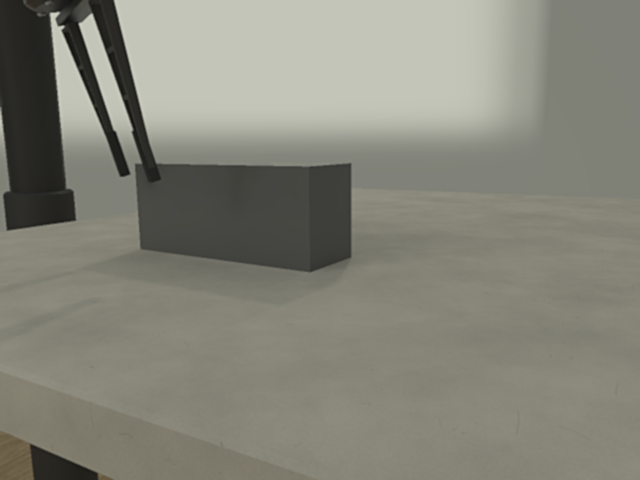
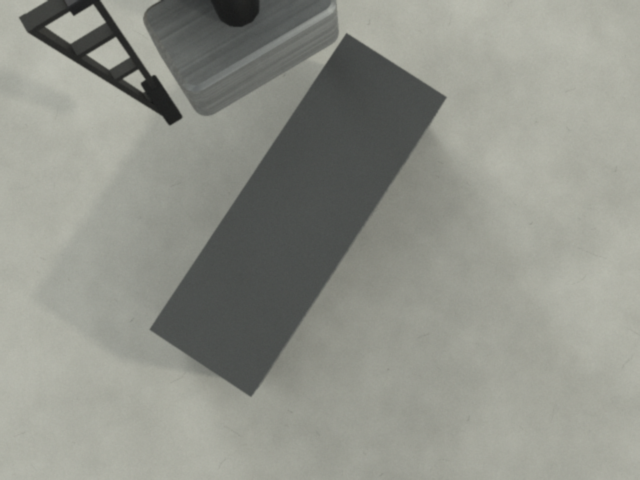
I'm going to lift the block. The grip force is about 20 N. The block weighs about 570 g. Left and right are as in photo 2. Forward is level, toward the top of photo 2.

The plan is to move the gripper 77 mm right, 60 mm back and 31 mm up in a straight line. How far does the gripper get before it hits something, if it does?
About 13 mm
